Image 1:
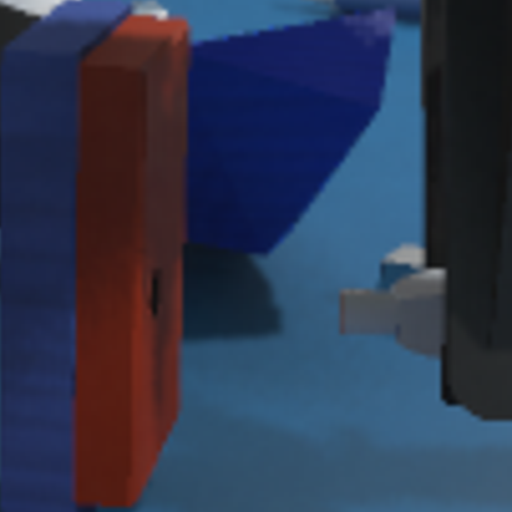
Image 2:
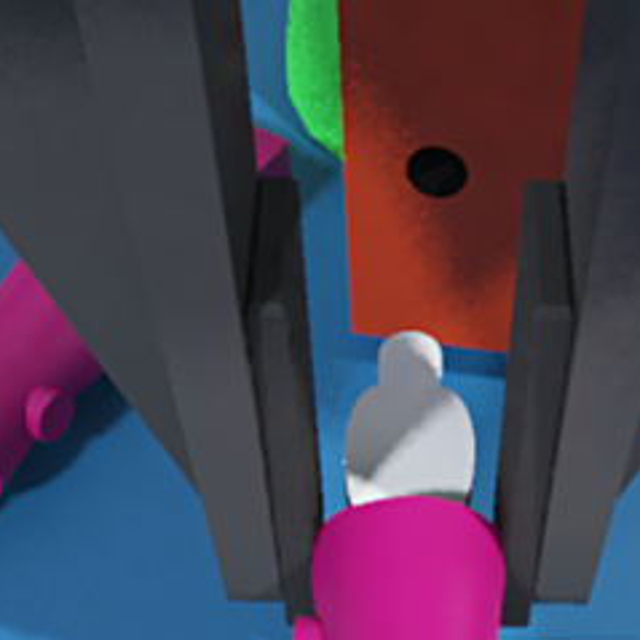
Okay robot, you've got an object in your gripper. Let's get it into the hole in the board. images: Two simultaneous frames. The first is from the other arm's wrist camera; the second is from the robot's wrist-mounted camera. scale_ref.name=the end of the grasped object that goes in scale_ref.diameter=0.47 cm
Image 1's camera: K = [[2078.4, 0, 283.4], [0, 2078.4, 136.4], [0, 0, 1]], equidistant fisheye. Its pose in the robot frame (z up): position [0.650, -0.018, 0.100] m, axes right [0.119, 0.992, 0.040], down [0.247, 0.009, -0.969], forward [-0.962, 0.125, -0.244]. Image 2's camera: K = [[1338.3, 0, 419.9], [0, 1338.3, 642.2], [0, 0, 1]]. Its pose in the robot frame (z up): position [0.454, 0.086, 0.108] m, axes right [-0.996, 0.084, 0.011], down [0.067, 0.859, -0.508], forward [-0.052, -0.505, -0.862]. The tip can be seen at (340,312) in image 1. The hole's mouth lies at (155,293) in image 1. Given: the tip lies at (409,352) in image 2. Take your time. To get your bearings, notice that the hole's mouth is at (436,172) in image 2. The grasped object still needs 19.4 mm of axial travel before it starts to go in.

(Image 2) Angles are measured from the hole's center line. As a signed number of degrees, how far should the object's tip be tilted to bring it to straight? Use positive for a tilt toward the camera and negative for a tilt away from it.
+2°
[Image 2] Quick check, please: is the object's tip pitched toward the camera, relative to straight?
No
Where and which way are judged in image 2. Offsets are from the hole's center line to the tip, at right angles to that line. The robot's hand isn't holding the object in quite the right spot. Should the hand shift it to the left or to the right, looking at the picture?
It should shift it to the left.
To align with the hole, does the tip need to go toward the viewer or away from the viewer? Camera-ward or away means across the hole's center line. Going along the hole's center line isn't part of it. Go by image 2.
Toward
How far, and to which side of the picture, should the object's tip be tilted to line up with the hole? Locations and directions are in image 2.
9° to the right
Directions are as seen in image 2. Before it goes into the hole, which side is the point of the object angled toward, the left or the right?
It's angled toward the left.
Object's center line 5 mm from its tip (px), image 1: (388,312)
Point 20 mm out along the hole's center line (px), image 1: (346,308)
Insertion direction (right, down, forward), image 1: [-0.99, -0.07, 0.11]
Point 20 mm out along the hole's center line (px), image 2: (396,349)
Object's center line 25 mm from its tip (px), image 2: (407,628)
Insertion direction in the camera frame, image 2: [0.16, -0.85, 0.50]
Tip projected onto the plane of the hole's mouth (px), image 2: (447,181)
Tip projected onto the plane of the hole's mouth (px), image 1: (156,298)
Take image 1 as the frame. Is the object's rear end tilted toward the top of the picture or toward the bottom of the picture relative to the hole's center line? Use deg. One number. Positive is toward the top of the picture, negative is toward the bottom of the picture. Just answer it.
4
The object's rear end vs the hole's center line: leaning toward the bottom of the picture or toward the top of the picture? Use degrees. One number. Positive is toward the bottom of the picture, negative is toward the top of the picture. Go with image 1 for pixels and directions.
-4
